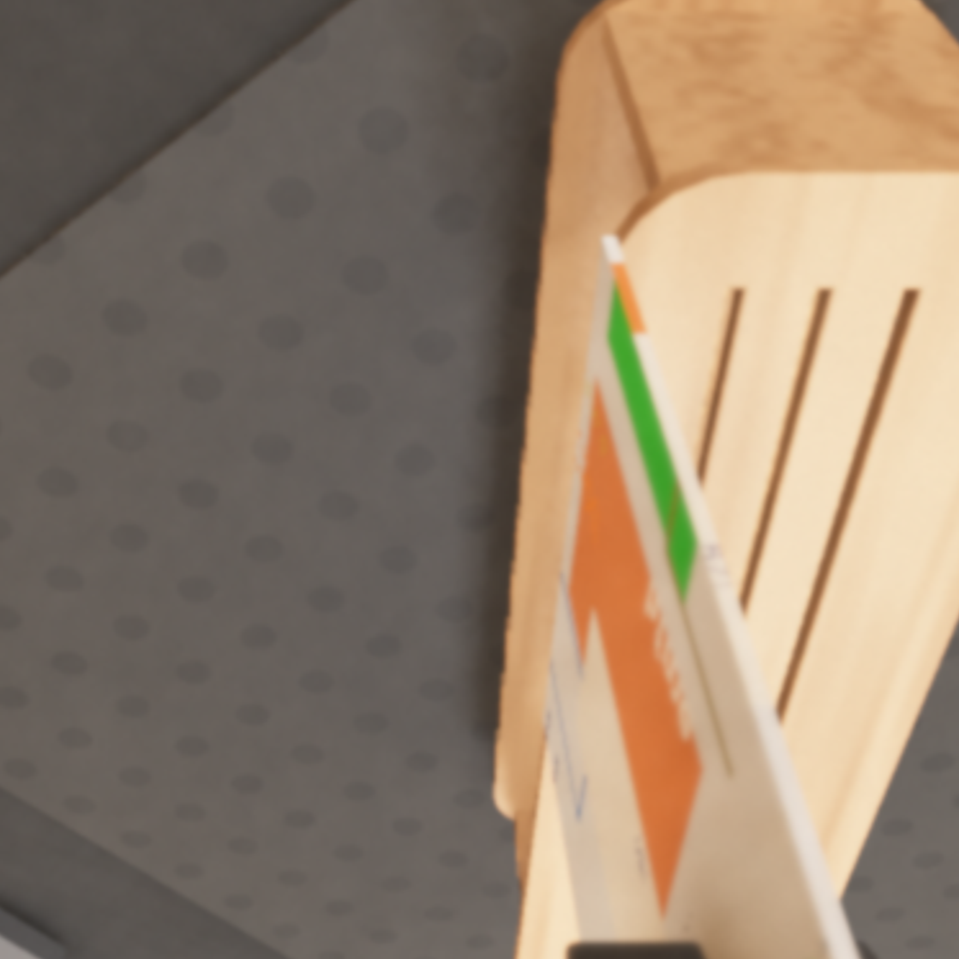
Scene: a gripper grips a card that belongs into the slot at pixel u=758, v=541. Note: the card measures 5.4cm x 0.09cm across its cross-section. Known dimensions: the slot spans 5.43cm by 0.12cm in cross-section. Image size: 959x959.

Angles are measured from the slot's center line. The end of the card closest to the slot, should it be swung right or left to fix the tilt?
It should be swung right.
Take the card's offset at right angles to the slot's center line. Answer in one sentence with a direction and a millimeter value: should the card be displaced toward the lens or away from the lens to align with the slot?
It should be displaced 13.1 mm away from the lens.
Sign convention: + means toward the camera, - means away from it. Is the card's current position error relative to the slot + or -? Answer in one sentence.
The error is +.
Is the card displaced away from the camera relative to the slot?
No
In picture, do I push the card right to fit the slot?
Yes
